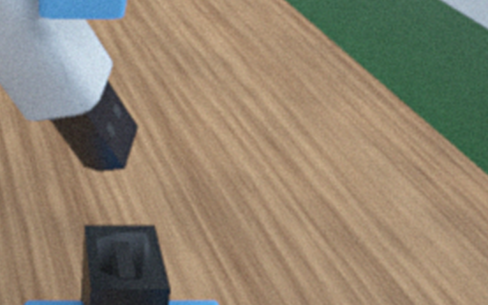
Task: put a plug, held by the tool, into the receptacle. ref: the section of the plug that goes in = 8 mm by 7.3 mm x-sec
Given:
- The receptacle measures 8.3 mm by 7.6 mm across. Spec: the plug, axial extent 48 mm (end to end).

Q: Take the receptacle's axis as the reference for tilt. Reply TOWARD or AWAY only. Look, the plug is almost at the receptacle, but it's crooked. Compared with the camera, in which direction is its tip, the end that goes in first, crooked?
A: AWAY

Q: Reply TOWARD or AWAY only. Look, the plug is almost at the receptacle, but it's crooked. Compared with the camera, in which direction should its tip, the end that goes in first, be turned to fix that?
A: TOWARD

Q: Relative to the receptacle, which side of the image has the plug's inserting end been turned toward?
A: Right

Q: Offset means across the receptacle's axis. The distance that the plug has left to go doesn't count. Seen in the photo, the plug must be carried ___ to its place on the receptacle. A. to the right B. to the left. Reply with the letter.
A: A

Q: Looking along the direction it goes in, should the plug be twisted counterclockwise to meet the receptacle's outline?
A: Yes.

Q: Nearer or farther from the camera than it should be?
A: farther

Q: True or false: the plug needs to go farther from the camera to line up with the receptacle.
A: False

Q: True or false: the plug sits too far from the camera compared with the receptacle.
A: True
